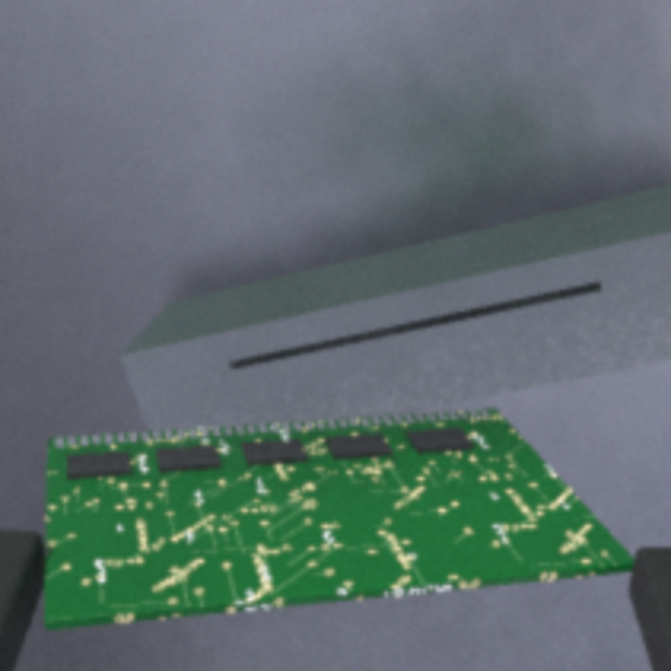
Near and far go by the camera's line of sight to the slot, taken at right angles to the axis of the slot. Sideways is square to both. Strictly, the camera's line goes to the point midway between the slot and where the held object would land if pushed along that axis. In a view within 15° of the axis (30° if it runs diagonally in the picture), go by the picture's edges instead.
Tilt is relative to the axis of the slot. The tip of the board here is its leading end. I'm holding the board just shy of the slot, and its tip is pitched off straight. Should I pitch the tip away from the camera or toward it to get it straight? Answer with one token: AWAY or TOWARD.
TOWARD
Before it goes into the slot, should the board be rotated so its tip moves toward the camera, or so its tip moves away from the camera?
It should be rotated so its tip moves toward the camera.
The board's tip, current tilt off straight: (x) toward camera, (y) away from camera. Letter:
y
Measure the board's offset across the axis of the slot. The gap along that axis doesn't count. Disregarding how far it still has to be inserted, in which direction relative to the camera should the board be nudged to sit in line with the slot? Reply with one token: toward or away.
toward
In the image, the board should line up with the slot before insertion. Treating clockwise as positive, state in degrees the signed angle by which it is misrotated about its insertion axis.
+17.5°
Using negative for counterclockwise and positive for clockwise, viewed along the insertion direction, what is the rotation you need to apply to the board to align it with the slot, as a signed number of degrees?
-17.5°
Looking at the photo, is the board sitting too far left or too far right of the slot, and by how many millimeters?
Too far left, 14.7 mm
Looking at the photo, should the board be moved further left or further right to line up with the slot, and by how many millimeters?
Further right, 14.7 mm
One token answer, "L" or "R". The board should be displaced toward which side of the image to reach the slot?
R
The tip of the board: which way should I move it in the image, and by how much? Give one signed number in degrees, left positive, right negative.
-19.7°
